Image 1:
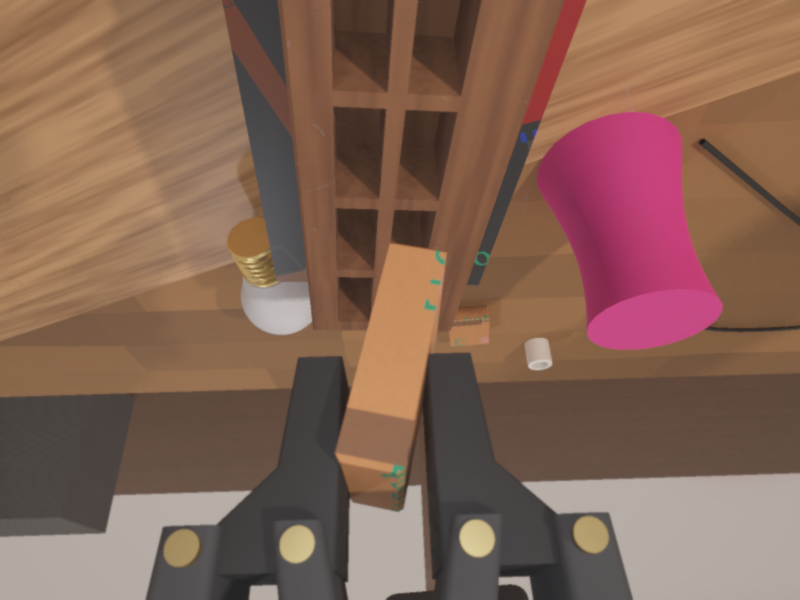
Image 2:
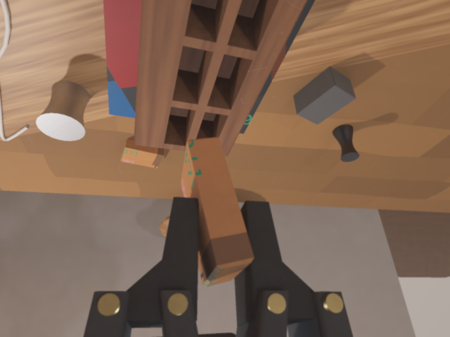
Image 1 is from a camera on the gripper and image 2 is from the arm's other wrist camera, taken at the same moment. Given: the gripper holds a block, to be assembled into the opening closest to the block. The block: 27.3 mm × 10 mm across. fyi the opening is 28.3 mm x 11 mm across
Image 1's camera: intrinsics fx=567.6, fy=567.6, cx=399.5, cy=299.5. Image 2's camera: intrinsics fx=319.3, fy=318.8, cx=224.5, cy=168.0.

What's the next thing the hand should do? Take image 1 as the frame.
Swing the block's tail end 13 degrees right and 2 degrees farther from the camera, pivoting on its leading end. Roll it 5 degrees clockwise, as seen from its tail end. Shift the block 3.1 mm right and 2.6 mm farther from the camera. Then slide it straight in.
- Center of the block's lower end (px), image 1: (416, 287)
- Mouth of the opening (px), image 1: (423, 159)
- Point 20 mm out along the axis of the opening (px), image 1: (428, 229)
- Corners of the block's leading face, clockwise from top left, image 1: (395, 243), (442, 250), (434, 322), (396, 316)
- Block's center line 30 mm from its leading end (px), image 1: (384, 434)
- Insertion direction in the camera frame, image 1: [-0.03, -0.86, 0.51]
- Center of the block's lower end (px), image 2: (197, 159)
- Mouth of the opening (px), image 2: (191, 78)
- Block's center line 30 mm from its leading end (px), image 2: (218, 244)
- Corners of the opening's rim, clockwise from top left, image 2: (182, 45), (213, 51), (197, 104), (172, 100)
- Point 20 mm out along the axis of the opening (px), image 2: (189, 118)
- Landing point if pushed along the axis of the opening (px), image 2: (198, 83)
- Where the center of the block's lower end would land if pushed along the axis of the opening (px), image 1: (409, 152)
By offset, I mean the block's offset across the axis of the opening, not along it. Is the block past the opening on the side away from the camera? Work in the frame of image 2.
Yes
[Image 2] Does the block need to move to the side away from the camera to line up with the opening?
No
